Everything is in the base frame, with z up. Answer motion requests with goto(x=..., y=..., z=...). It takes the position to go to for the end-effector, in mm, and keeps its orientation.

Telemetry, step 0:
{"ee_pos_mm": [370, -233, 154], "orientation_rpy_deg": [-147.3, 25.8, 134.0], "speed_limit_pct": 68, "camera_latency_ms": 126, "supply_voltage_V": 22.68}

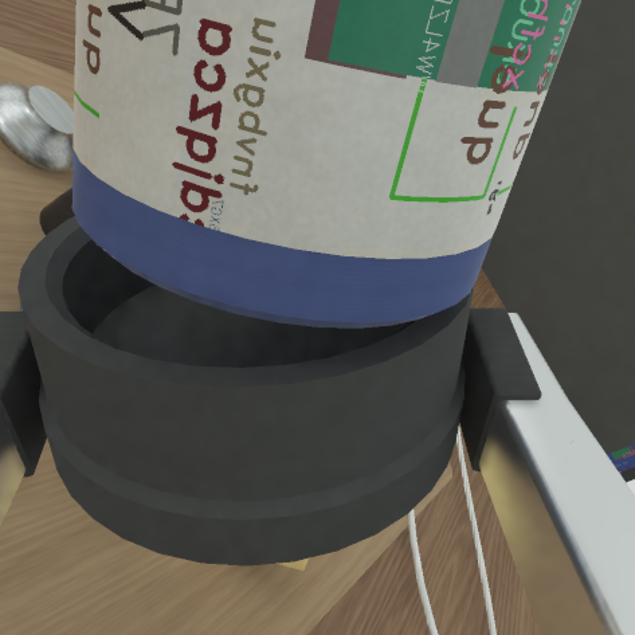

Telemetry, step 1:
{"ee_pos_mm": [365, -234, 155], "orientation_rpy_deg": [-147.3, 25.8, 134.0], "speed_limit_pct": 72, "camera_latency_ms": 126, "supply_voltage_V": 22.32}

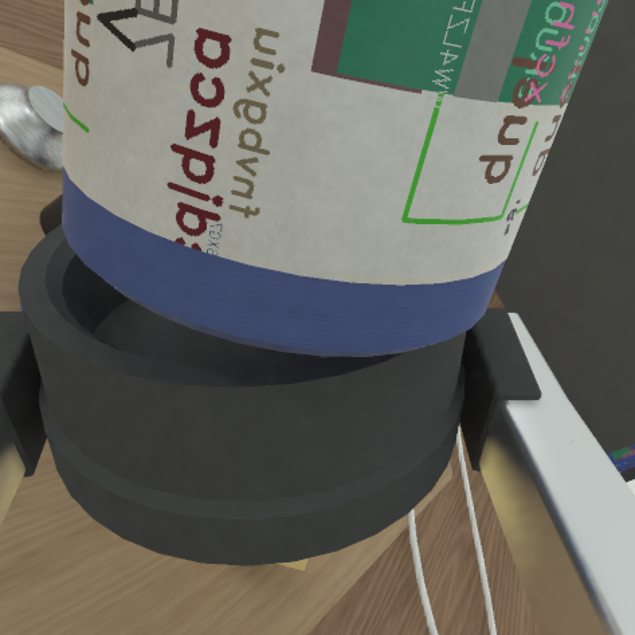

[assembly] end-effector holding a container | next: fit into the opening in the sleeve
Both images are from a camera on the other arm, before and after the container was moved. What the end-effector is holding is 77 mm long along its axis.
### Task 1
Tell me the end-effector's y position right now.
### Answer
-234
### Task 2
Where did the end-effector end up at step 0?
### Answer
[370, -233, 154]
